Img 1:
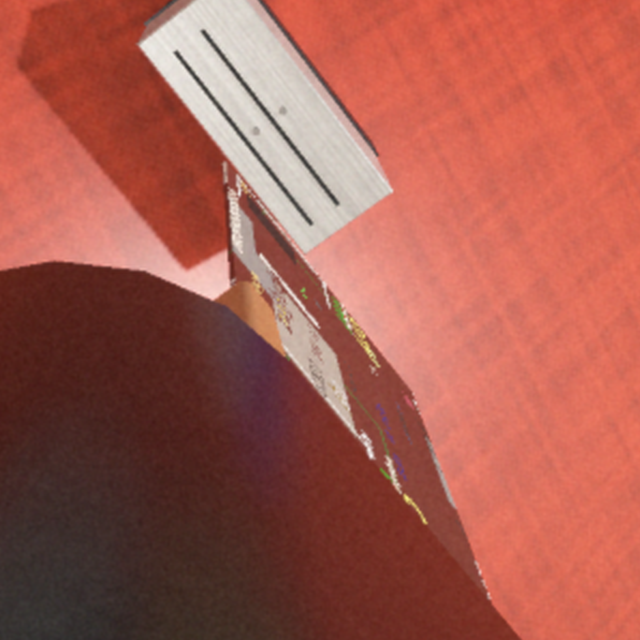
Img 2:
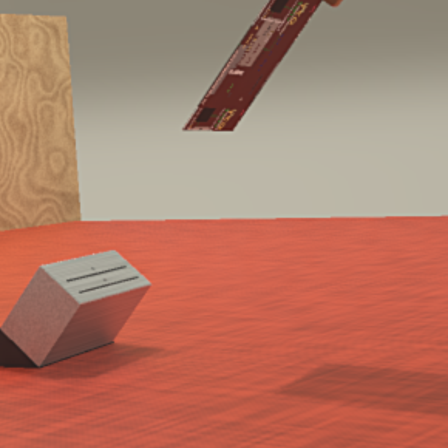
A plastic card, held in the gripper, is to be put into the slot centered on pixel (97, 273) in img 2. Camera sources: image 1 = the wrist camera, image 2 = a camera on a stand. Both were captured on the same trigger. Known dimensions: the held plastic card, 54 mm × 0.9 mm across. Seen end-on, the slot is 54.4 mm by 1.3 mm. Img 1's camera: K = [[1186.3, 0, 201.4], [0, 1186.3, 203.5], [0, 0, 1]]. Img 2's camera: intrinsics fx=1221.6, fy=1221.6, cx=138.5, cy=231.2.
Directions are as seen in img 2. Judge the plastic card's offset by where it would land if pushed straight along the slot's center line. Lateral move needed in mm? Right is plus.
-5.9 mm
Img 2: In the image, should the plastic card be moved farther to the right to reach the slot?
No
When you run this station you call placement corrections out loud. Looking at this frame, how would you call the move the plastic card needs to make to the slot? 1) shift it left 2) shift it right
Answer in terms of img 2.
1
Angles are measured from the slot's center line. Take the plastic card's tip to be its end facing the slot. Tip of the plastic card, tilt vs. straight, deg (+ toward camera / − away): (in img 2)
2°
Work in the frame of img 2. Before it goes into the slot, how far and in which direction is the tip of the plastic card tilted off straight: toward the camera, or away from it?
2° toward the camera
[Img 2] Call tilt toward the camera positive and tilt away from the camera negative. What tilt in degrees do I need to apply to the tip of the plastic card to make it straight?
-2°
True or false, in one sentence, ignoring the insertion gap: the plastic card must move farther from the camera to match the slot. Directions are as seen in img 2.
False, it must not move farther from the camera.
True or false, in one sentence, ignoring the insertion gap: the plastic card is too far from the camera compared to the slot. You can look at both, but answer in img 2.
True, it is too far from the camera.
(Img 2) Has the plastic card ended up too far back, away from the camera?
Yes
